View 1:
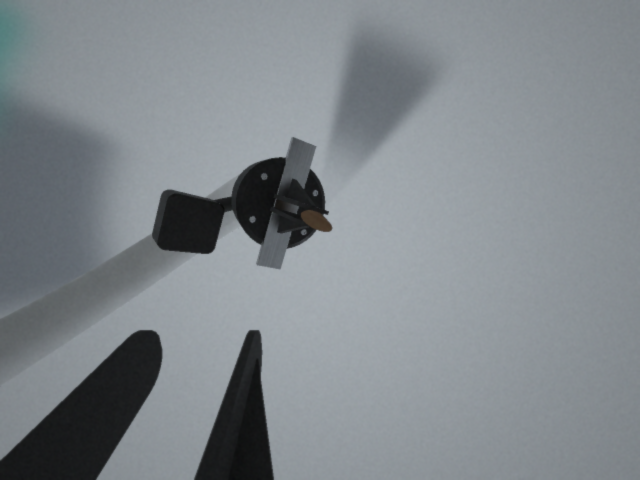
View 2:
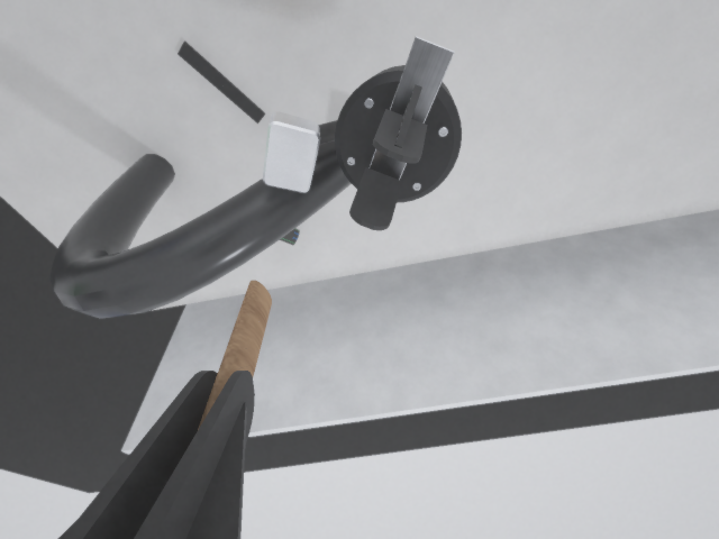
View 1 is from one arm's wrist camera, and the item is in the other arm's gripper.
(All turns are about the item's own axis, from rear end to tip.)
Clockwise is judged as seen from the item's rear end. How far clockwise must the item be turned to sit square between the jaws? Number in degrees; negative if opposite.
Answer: 12
